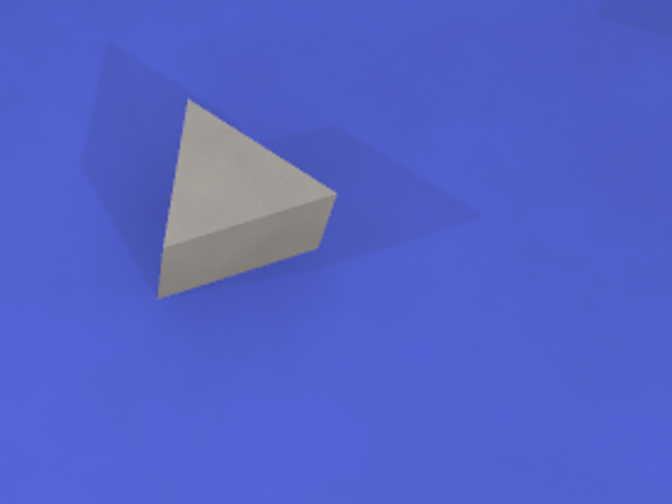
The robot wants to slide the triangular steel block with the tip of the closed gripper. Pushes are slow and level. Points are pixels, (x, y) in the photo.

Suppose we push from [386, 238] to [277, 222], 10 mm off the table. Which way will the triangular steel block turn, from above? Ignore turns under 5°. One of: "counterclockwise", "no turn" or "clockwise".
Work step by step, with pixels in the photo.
In the photo, it goes mostly left.
The center of mass is at [223, 206]. Projected to the push's height, it's at [222, 214].
The push's line passes through the center of mass.
Pushing left, through the center of mass, slides it with almost no turn.
Answer: no turn
